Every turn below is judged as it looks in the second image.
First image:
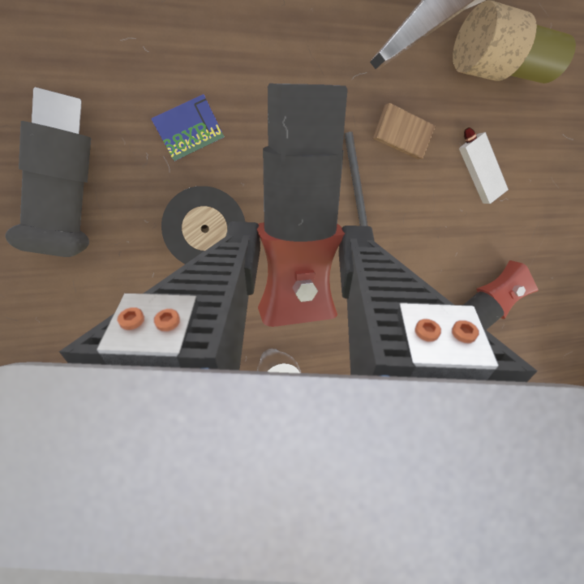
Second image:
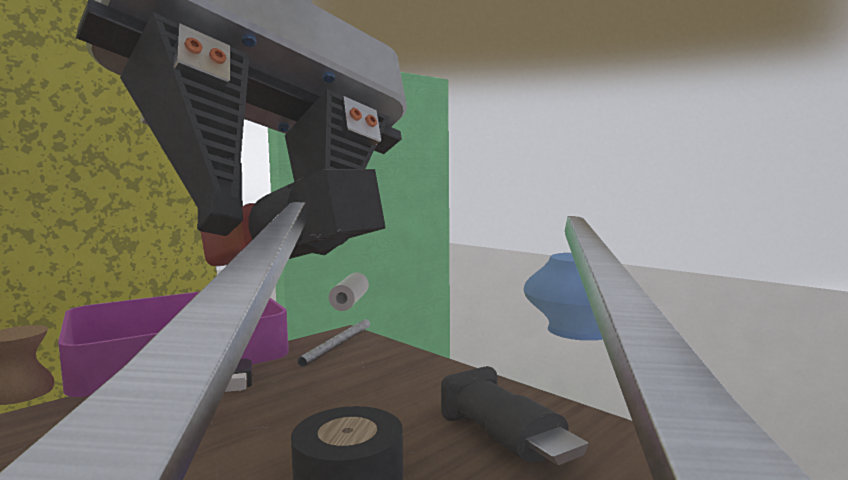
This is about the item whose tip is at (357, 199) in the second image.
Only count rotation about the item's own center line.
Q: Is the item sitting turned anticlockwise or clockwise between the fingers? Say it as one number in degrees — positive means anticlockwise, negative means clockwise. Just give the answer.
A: 17
